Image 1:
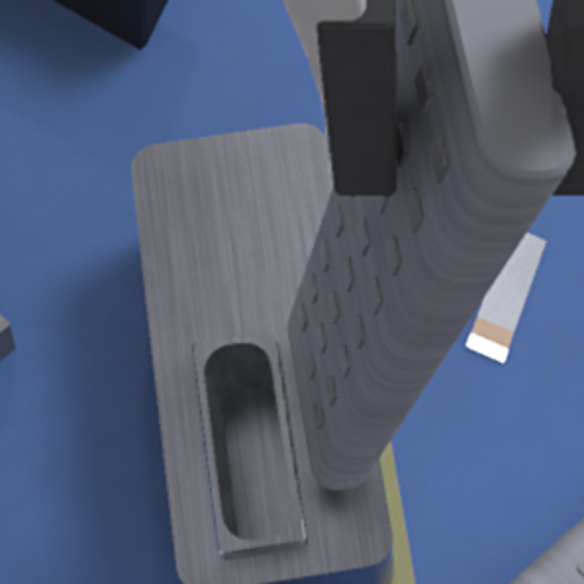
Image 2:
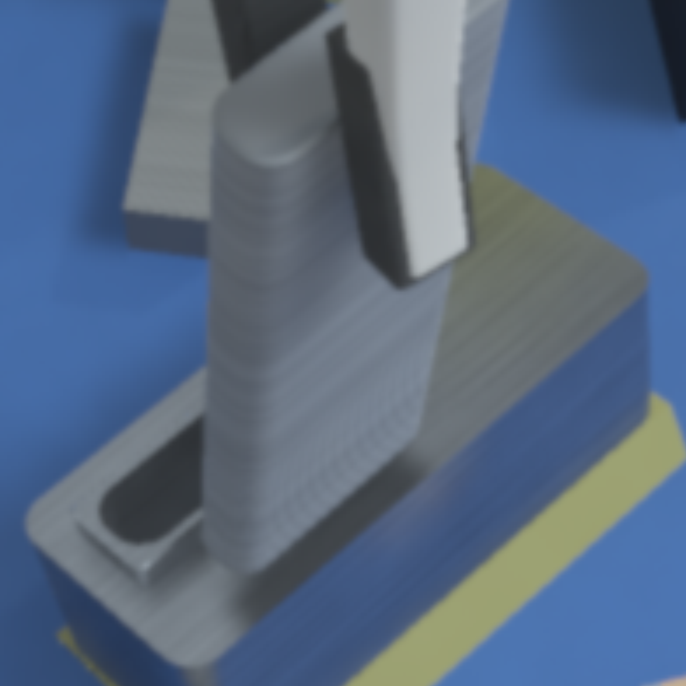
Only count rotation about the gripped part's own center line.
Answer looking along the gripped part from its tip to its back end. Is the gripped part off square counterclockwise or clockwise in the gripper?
clockwise
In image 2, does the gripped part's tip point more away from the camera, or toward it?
away
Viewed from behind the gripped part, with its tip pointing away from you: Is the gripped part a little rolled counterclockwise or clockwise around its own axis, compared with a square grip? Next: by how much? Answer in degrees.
11° counterclockwise
